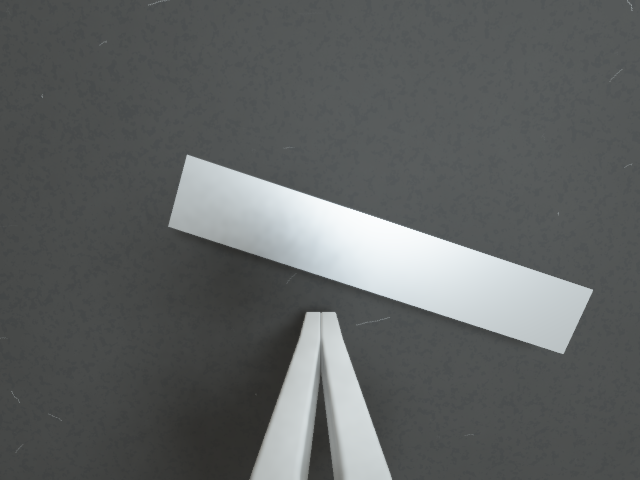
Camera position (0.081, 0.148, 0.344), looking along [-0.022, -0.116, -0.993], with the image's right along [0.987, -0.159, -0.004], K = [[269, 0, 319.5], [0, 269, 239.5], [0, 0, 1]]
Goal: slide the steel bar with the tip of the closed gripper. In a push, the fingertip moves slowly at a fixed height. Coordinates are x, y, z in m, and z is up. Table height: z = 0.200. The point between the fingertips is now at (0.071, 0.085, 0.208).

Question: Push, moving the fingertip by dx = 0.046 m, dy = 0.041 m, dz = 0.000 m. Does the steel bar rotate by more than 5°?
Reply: No

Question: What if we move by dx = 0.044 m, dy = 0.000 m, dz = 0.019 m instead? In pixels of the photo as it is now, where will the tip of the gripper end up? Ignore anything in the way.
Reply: (416, 333)

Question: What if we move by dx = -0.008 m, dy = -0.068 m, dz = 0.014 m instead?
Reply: (326, 468)

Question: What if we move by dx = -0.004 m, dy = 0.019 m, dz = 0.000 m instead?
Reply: (306, 295)

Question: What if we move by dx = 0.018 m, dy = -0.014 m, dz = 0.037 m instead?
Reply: (370, 395)
